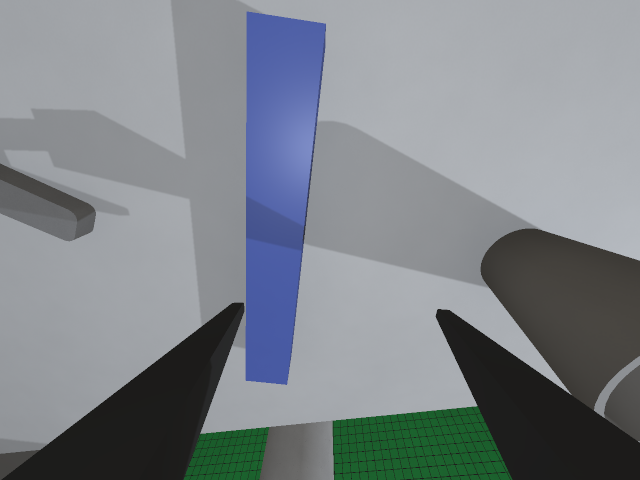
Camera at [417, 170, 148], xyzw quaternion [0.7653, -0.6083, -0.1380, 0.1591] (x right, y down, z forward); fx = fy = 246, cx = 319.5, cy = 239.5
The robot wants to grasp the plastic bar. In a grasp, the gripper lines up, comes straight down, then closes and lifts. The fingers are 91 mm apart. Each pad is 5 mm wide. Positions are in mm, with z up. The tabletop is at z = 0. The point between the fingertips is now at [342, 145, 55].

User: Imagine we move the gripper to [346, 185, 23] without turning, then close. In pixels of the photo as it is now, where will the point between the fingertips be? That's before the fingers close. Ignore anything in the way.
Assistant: [270, 254]

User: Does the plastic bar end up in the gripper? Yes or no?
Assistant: Yes

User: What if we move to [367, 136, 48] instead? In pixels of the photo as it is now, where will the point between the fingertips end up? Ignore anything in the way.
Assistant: [371, 261]

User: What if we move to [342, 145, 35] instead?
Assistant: [338, 285]
